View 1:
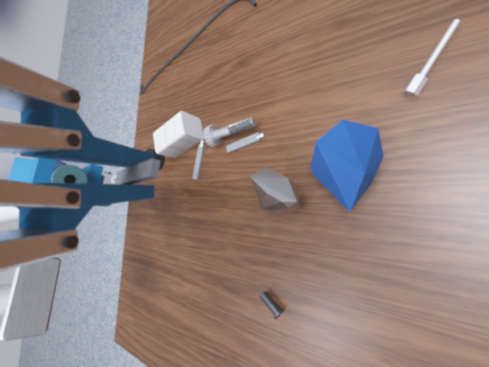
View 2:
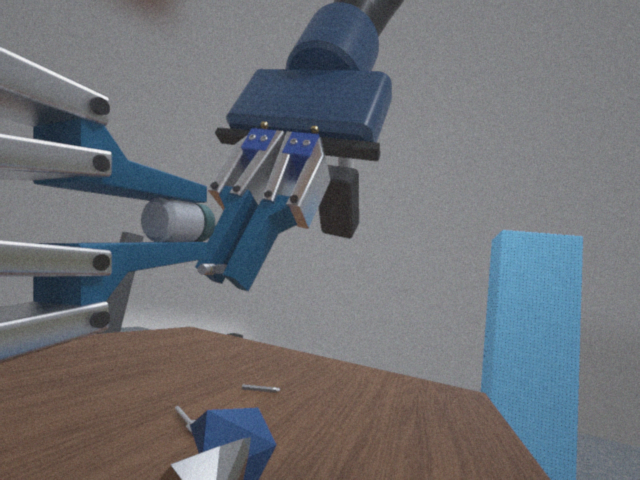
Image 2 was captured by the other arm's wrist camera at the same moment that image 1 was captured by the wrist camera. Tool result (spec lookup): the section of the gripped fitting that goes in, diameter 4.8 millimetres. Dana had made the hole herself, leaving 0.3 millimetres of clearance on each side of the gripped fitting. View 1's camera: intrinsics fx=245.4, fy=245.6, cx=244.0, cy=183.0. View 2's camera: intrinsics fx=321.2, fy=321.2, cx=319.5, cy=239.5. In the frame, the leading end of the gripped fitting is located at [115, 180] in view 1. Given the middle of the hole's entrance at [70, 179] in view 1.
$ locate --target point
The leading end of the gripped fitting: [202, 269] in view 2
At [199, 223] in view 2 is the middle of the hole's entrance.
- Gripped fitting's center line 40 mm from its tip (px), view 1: [147, 170]
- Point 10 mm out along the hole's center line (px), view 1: [73, 178]
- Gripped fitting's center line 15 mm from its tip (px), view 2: [220, 268]
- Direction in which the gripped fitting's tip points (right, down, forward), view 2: [-0.24, -0.06, -0.97]
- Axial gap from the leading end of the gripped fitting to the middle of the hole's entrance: 6 mm
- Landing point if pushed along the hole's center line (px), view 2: [192, 270]
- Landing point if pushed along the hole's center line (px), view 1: [112, 180]
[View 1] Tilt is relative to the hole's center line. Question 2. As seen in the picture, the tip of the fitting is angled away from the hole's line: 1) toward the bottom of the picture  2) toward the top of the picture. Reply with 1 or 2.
1
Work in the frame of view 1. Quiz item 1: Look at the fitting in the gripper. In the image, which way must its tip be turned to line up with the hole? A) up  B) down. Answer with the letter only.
A
